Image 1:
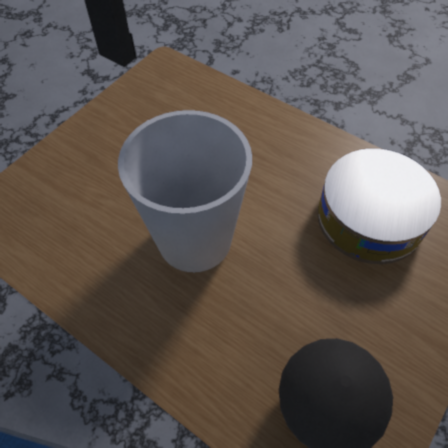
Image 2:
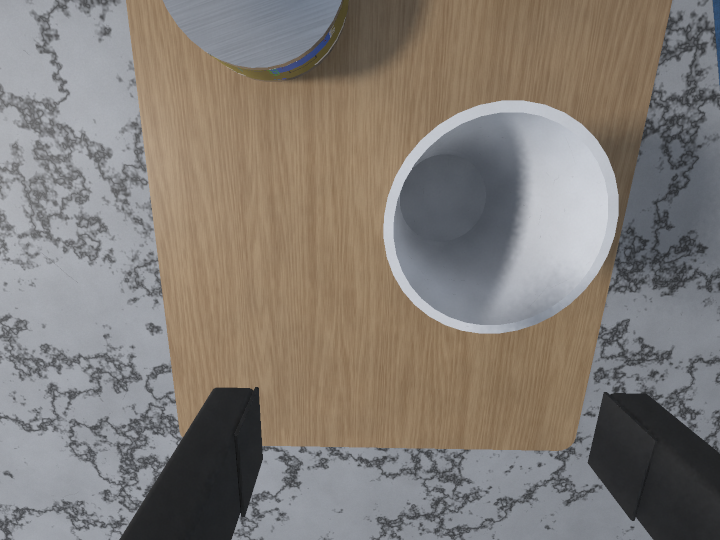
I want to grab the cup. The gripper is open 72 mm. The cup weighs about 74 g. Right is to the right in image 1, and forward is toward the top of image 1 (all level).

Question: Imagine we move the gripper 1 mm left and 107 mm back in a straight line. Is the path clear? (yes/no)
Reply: yes
